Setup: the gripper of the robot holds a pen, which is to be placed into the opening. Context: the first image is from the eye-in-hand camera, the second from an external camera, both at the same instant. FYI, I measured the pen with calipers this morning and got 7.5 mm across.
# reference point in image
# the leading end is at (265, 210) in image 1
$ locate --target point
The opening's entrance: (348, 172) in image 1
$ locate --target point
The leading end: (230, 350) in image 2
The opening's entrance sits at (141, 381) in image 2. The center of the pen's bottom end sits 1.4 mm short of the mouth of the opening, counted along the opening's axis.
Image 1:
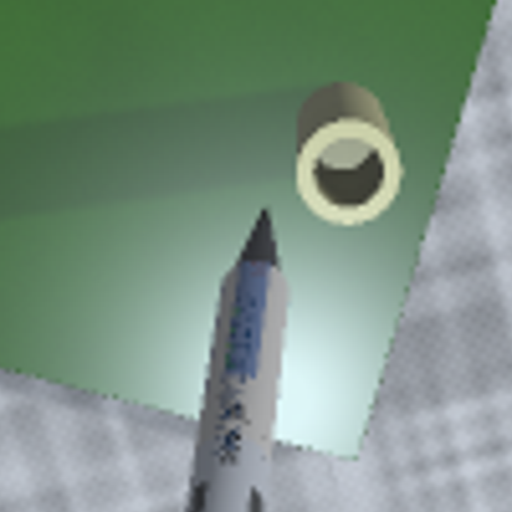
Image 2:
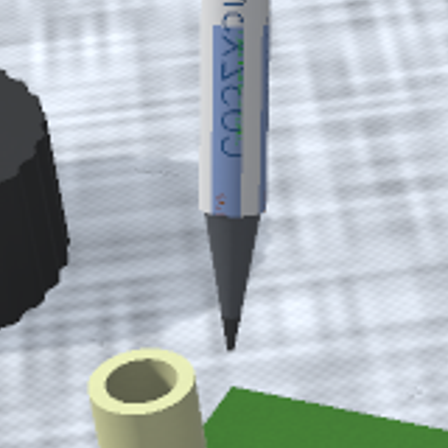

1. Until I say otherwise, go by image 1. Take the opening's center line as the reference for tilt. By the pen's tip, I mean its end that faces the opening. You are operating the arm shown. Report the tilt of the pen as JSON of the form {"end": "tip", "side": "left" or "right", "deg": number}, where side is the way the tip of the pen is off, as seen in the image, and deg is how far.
{"end": "tip", "side": "right", "deg": 3}

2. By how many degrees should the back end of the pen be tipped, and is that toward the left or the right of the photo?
3°, toward the right.

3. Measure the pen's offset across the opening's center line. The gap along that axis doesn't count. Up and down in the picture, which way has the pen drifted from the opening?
Down

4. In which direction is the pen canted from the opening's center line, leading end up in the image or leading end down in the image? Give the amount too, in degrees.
21 degrees up

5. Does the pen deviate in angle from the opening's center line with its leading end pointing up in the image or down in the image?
up
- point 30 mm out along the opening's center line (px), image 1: (357, 220)
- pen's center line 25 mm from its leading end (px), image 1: (249, 333)
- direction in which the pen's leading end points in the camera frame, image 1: [0.10, -0.63, 0.77]
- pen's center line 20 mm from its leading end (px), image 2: (233, 179)
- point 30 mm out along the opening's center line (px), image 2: (102, 156)
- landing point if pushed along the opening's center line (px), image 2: (232, 360)
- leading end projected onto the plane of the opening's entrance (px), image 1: (265, 208)
